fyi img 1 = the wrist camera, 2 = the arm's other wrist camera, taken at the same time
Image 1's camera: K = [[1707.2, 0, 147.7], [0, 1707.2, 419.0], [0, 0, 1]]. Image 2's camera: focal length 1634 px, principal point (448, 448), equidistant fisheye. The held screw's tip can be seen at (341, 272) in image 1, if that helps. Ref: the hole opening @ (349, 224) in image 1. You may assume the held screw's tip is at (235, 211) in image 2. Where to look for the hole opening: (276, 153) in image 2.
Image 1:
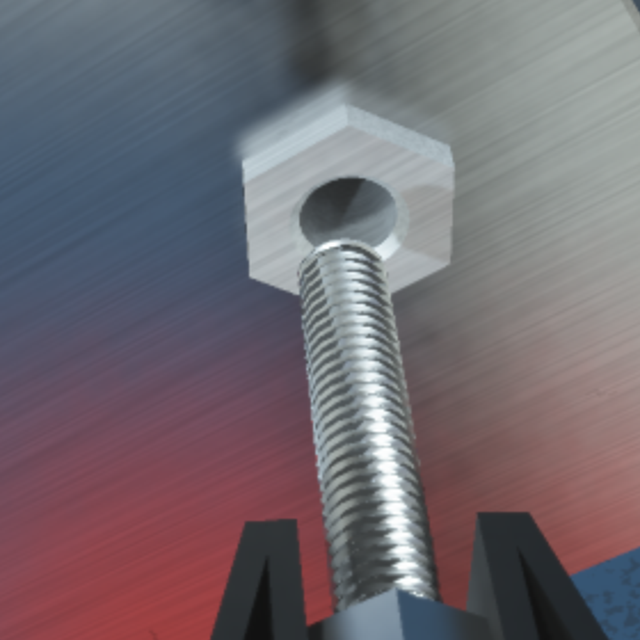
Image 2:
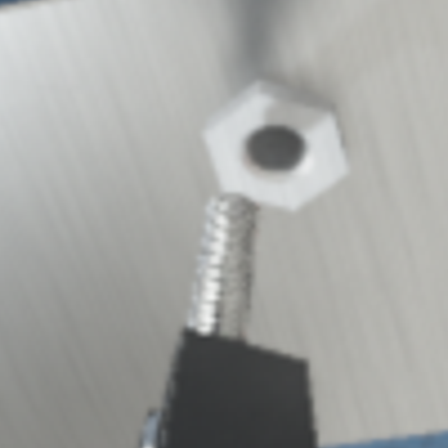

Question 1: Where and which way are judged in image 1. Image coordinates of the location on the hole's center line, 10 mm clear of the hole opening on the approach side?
(361, 314)
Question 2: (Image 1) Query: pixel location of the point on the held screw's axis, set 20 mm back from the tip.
(370, 485)
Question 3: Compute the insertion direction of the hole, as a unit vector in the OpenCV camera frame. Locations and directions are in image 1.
[0.00, -0.69, 0.72]
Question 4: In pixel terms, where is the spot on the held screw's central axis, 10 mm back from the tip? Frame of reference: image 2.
(225, 272)
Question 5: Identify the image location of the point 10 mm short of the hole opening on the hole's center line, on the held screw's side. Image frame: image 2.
(271, 210)
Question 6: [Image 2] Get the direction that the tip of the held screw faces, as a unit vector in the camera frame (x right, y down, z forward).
[0.00, -0.74, 0.67]
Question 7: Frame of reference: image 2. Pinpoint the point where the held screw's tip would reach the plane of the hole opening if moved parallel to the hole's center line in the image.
(241, 153)
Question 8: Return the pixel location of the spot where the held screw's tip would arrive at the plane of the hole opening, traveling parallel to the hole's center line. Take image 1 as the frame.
(330, 182)
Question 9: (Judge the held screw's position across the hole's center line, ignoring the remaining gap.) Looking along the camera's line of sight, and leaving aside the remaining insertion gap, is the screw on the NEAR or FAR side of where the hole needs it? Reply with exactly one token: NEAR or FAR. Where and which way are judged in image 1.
NEAR
